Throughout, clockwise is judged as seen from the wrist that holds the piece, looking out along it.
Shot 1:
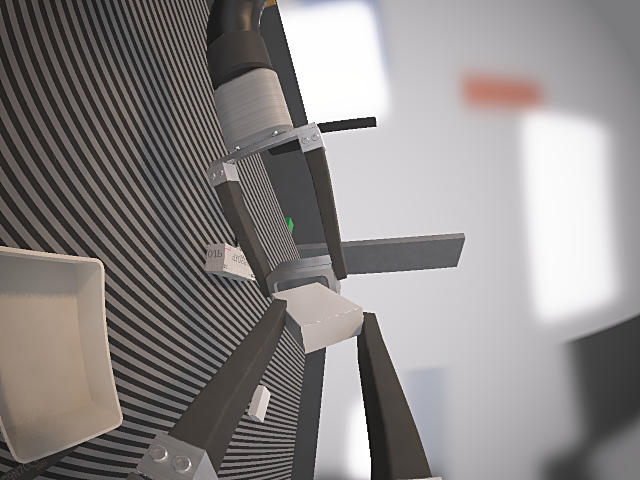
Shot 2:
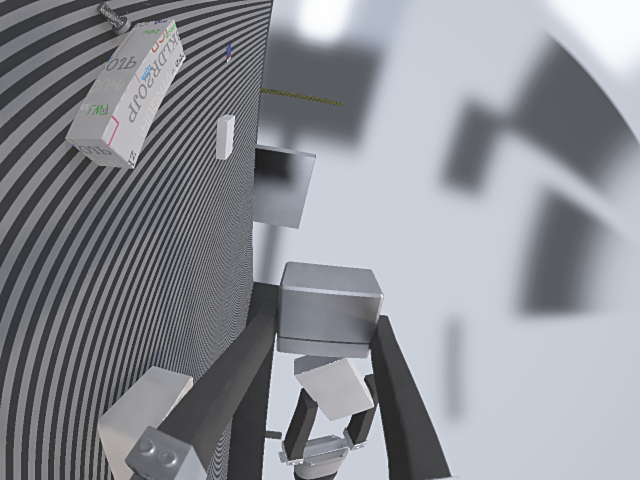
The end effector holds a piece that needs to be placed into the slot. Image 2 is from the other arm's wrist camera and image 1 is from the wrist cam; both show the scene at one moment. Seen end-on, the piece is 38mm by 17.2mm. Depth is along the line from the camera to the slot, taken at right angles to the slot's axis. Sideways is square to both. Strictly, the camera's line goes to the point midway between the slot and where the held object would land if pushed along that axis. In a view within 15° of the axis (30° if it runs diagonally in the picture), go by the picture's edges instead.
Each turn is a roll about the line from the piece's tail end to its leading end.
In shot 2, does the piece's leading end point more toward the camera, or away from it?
toward

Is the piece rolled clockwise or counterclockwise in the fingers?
counterclockwise

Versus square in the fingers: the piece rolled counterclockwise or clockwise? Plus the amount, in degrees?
counterclockwise, 17°
